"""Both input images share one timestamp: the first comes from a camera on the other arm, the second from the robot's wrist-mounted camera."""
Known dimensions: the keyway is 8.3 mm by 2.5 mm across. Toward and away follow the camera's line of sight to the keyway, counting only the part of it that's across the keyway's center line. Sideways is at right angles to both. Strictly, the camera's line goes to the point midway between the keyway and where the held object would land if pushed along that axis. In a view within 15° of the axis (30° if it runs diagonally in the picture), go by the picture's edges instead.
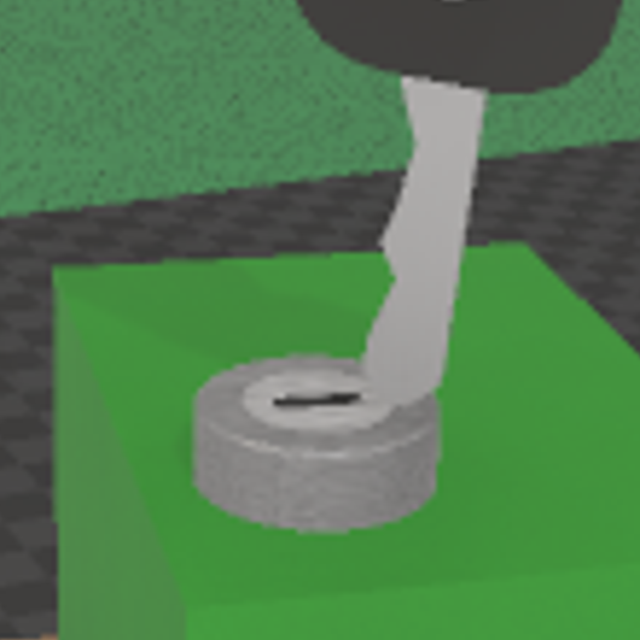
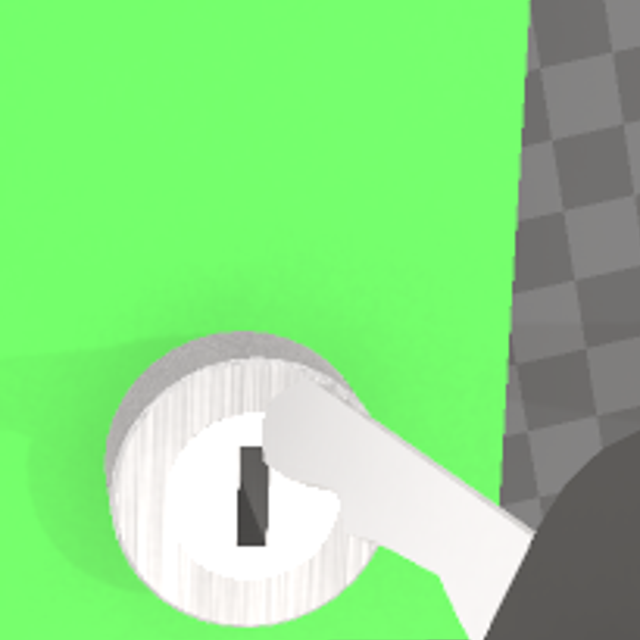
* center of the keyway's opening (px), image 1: [317, 401]
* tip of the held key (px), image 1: [395, 397]
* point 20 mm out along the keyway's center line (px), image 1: [325, 192]
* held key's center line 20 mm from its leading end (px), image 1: [422, 211]
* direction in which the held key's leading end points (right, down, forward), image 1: [-0.09, 0.88, 0.47]
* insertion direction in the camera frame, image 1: [-0.03, 0.96, 0.26]
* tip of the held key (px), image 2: [277, 414]
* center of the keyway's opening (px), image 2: [253, 496]
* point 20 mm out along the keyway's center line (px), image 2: [303, 621]
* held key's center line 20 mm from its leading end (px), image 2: [403, 516]
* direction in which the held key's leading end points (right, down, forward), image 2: [-0.29, -0.14, 0.95]
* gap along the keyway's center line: 0.5 mm
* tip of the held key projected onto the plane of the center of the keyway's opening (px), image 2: [276, 412]
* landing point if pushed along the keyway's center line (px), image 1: [395, 402]
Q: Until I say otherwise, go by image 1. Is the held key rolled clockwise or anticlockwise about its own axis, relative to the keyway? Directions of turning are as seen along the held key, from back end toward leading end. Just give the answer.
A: clockwise
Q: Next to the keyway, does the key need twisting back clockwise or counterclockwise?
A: counterclockwise
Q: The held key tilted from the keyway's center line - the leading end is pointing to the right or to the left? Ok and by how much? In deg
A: 4 degrees left
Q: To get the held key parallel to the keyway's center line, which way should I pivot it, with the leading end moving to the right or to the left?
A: right
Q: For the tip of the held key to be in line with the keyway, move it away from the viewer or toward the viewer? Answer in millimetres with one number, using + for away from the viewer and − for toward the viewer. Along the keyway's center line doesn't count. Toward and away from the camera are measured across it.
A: -0.4
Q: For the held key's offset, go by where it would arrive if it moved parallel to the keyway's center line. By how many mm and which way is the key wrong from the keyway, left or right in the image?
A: 7.1 mm right
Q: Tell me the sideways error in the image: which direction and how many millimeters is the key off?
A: Right, 7.1 mm
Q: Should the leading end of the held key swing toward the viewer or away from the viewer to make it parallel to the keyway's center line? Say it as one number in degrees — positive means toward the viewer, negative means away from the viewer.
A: +13
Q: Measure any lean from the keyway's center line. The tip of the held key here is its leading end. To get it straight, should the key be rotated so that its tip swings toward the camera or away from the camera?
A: Toward the camera
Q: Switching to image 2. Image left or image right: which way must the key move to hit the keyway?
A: Image left
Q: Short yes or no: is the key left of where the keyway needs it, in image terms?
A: No
